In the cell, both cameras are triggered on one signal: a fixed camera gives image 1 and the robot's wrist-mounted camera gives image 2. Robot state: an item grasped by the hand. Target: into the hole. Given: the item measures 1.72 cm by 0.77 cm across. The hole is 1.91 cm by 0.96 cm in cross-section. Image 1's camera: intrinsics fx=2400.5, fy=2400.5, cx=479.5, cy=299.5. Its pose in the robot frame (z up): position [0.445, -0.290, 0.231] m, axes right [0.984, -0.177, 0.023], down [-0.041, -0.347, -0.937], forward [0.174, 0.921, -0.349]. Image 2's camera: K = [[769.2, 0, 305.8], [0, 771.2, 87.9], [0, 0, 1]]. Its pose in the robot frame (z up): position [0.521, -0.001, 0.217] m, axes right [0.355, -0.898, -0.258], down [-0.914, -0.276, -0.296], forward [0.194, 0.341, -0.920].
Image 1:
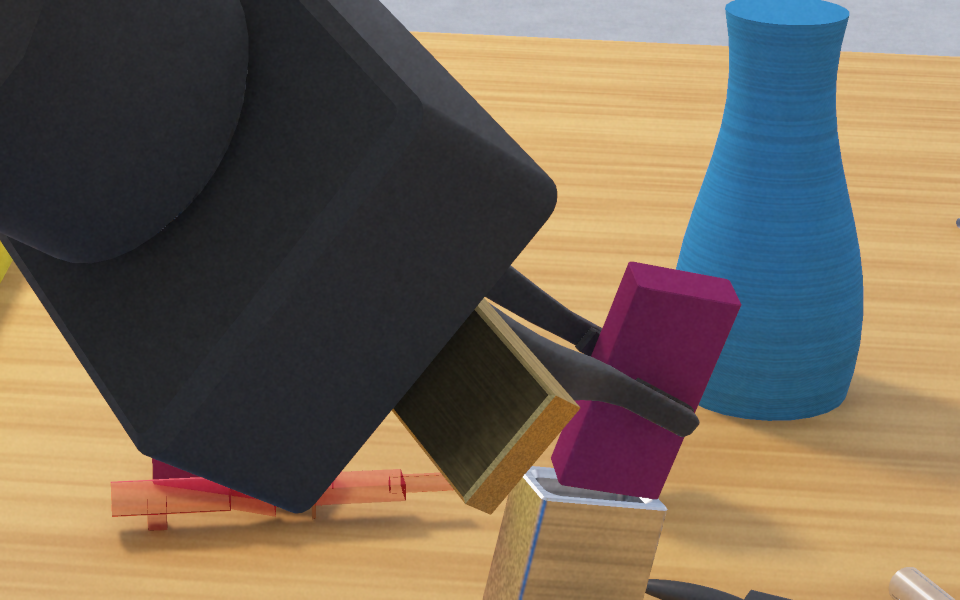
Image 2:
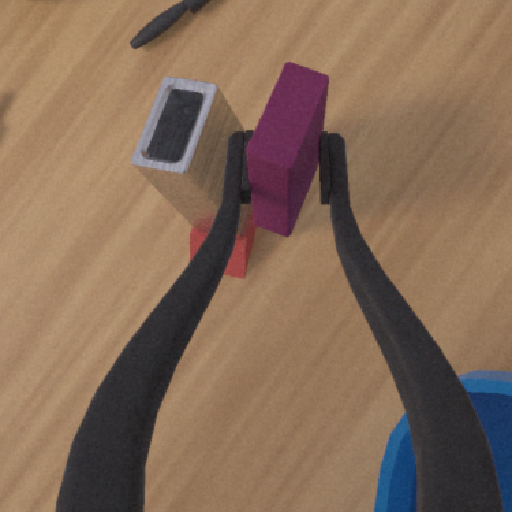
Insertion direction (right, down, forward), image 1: [-0.22, 0.94, 0.27]
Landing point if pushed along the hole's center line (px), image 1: [578, 575]
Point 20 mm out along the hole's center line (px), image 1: [618, 382]
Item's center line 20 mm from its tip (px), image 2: [288, 155]
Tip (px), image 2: [287, 192]
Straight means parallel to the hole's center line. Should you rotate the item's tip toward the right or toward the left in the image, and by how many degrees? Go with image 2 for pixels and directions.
Toward the right, 14°
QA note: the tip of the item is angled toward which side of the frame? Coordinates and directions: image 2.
Left
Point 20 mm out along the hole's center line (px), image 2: [142, 81]
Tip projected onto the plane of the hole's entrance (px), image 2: [305, 222]
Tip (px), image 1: [604, 478]
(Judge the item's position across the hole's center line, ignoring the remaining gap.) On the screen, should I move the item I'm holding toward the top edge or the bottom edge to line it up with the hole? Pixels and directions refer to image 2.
top
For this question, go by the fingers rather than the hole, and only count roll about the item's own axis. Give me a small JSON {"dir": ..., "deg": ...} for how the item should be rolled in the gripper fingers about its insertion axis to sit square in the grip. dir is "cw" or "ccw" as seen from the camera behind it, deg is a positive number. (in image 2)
{"dir": "ccw", "deg": 21}
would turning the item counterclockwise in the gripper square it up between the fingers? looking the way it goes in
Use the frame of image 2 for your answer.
yes
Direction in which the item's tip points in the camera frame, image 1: [-0.30, 0.83, 0.48]
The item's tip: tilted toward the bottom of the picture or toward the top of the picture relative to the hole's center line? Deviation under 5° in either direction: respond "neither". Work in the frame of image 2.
neither
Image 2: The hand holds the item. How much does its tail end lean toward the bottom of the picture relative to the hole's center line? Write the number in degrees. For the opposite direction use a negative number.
3
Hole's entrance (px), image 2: [174, 122]
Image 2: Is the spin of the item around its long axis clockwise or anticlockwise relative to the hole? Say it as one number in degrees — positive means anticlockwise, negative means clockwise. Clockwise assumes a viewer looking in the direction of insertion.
-5
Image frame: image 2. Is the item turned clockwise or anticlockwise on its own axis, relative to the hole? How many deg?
Clockwise, 5°
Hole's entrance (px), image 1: [591, 486]
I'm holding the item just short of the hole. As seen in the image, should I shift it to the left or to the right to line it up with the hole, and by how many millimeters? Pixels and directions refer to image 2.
To the left, 32.8 mm
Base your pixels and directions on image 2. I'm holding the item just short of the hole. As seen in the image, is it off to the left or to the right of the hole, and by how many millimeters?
To the right, 32.8 mm
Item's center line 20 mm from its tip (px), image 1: [646, 377]
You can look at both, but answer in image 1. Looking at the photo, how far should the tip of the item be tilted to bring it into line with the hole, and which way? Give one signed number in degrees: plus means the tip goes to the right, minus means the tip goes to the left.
7°
